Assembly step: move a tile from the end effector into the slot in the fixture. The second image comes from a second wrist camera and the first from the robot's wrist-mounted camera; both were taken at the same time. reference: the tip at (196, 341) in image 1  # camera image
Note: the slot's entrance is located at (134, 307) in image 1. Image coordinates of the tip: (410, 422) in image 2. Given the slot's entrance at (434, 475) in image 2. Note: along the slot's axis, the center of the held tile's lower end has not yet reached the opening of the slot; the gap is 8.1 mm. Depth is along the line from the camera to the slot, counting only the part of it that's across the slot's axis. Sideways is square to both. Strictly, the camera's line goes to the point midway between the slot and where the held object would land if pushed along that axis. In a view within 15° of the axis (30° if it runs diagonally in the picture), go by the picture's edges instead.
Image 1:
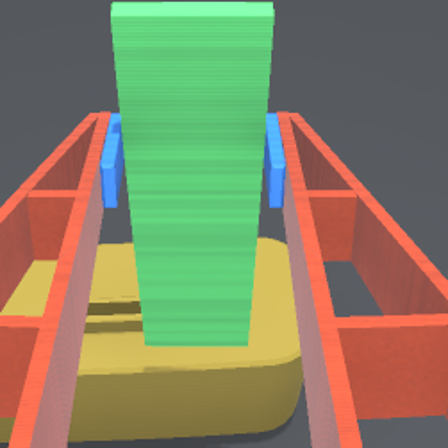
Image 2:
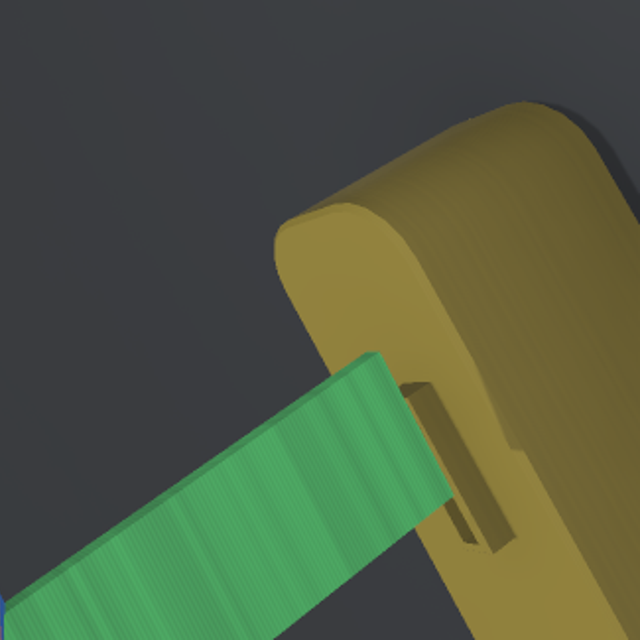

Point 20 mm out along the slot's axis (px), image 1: (130, 260)
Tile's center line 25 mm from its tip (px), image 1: (195, 281)
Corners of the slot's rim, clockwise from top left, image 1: (85, 303), (182, 299), (183, 311), (85, 315)
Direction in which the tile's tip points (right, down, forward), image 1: [0.00, 0.68, 0.73]
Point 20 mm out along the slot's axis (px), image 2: (340, 543)
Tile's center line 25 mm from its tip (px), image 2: (281, 518)
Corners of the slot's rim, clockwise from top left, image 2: (390, 408), (404, 408), (479, 545), (463, 542)
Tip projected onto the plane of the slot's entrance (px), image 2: (450, 394)
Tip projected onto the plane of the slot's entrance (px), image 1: (196, 358)
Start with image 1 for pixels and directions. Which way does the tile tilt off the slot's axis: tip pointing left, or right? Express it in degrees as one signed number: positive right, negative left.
1
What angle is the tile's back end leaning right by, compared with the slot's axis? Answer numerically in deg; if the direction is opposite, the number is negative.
-1
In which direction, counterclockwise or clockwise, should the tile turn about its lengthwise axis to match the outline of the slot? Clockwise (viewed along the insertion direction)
Counterclockwise
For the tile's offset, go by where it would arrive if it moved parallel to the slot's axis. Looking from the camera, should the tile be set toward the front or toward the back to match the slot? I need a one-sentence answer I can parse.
It should be set toward the back.
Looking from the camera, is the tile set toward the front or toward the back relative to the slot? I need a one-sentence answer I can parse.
It is set toward the front.
